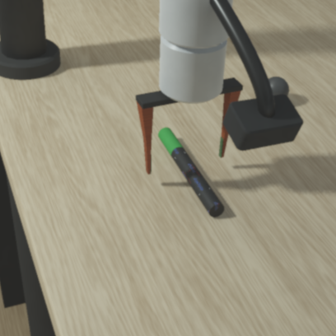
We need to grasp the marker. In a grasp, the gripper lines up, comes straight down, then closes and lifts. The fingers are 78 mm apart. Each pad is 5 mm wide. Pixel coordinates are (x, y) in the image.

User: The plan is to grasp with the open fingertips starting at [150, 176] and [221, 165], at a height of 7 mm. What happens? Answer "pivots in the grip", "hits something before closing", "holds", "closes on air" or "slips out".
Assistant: holds
